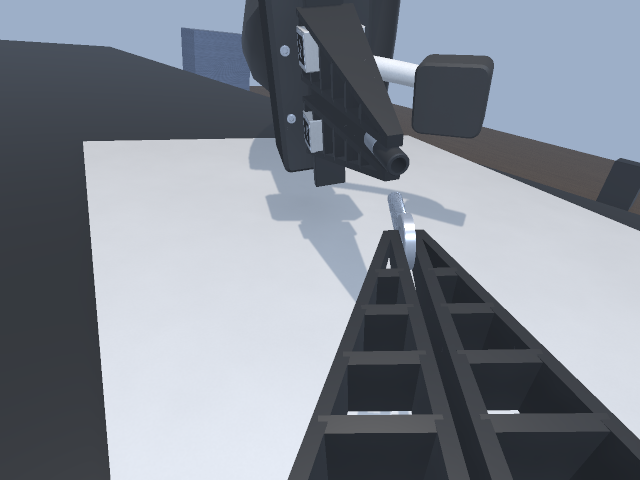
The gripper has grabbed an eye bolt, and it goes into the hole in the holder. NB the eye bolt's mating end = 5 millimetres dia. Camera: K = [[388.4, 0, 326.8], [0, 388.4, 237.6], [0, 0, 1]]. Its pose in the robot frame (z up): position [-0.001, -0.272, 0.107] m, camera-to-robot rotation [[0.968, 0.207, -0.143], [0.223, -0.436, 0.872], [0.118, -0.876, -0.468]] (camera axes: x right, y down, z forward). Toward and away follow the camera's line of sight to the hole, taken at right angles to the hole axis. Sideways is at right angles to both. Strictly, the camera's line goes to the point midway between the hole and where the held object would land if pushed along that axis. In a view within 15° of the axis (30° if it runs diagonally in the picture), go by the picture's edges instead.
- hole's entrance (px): (398, 165)
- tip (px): (394, 197)
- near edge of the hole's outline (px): (394, 159)
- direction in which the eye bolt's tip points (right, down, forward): [0.01, -0.61, 0.79]
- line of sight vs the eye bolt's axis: 33°
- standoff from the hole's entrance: 2.5 mm
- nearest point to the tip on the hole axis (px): (401, 168)
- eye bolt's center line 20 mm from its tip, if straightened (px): (420, 231)
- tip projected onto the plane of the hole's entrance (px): (391, 193)
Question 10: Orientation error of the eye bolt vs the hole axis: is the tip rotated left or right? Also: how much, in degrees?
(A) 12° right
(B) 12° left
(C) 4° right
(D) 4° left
A
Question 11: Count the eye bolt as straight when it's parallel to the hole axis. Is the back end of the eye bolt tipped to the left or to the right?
left
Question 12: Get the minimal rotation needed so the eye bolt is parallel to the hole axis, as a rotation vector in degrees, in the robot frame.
[-2, -3, 15]
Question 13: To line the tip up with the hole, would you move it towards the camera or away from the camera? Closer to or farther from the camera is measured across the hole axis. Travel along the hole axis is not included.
towards
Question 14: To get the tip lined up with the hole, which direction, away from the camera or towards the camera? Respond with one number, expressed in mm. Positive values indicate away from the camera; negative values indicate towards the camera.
-7.4
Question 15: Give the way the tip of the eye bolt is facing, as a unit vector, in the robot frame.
[-0.23, 0.96, 0.17]
